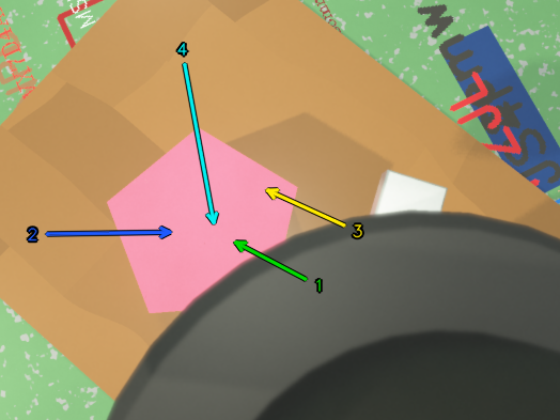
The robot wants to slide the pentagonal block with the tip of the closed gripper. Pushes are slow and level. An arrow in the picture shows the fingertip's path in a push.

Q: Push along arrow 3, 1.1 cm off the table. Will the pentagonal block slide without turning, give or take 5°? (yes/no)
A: no

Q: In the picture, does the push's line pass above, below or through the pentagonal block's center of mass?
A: Above it

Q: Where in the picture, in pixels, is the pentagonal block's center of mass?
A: (209, 228)

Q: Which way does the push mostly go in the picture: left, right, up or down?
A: left

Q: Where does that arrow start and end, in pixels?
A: From (344, 225) to (267, 190)
